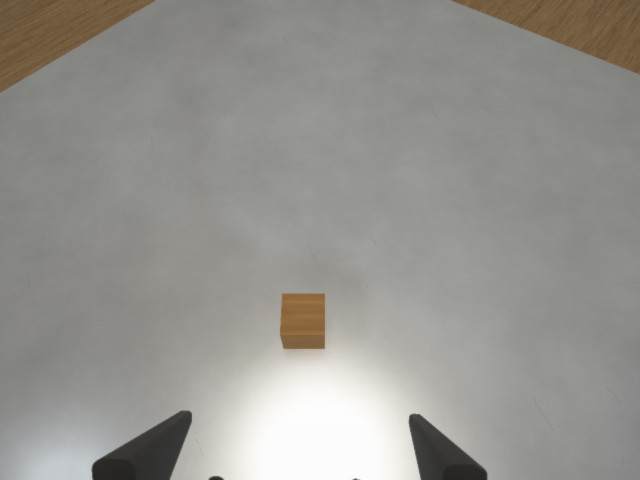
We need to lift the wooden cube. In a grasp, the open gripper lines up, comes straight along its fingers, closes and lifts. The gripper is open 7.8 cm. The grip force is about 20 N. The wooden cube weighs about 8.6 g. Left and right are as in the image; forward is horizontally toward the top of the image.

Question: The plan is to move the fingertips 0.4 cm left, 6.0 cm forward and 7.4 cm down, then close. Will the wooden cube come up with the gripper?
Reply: Yes

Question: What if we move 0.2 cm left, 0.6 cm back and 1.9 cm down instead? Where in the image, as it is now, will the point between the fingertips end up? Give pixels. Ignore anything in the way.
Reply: (297, 443)

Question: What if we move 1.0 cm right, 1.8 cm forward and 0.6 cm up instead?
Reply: (327, 364)
